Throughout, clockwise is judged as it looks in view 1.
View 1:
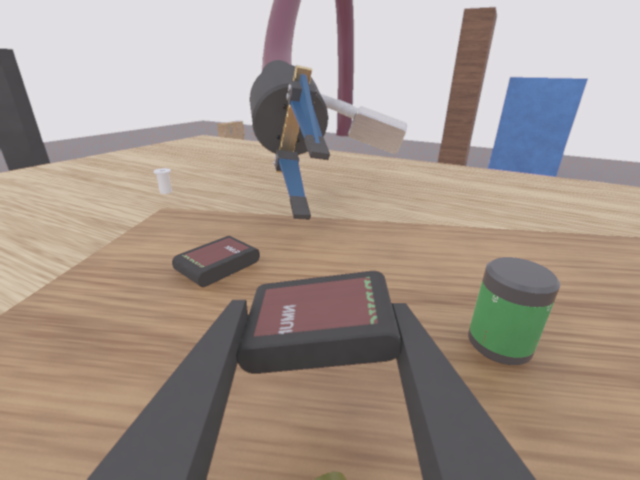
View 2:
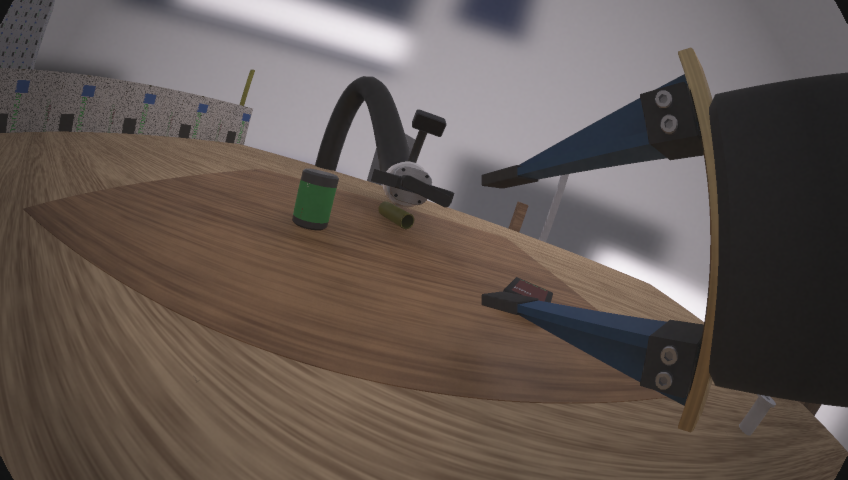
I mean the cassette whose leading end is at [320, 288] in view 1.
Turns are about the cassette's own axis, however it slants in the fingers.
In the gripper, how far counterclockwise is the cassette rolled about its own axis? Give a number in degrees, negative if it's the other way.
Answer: 11
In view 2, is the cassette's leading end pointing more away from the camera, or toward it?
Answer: Toward
